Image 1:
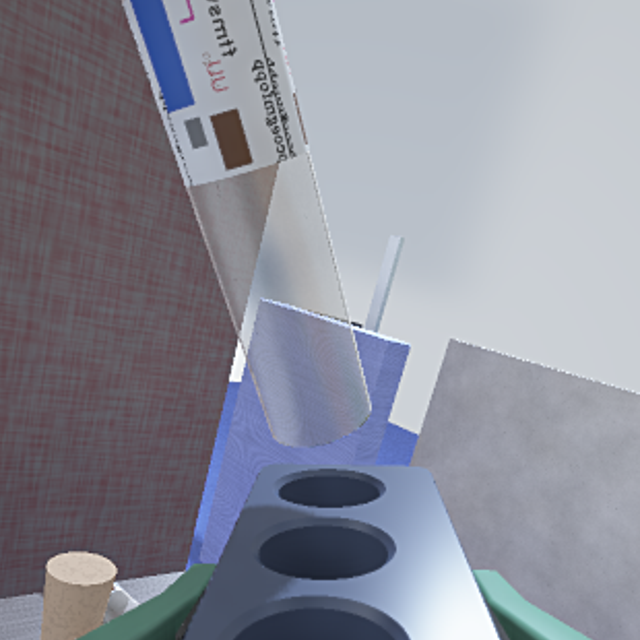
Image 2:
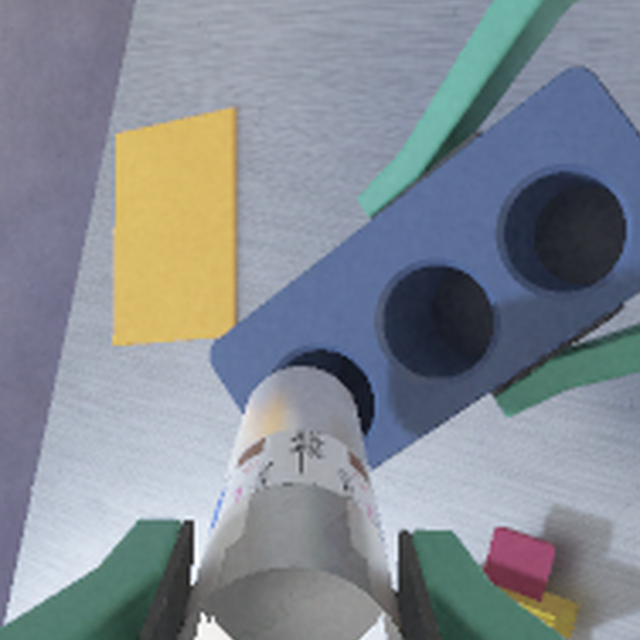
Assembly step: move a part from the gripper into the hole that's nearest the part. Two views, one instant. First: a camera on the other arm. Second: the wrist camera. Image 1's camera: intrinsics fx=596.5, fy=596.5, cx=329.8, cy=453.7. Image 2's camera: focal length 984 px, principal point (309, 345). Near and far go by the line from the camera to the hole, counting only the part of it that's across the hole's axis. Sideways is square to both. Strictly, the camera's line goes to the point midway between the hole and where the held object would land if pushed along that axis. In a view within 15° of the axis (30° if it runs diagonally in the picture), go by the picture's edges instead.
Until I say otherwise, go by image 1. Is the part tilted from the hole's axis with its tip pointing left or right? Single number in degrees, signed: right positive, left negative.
14.8
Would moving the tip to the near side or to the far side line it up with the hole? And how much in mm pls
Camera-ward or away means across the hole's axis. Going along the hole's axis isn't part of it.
Far side, 0.2 mm
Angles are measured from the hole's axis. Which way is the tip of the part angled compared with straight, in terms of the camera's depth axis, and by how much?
Away from the camera, 13.9°
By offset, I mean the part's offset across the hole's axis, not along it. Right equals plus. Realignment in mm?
2.0 mm
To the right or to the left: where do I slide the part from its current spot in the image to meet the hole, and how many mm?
To the right, 2.0 mm
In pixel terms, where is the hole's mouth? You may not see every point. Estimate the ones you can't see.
(329, 486)
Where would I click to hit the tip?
(322, 422)
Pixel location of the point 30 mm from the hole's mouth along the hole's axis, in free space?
(330, 379)
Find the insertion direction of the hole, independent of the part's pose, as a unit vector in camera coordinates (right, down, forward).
[-0.01, 0.96, 0.29]
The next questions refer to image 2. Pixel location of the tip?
(301, 422)
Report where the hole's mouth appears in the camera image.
(320, 404)
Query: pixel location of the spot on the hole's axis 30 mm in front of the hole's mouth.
(278, 423)
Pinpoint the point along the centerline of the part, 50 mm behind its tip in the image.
(298, 482)
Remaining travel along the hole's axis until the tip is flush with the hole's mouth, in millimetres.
18.5 mm
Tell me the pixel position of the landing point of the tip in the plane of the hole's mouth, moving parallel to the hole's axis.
(326, 410)
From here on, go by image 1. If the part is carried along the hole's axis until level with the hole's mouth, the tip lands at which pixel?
(321, 486)
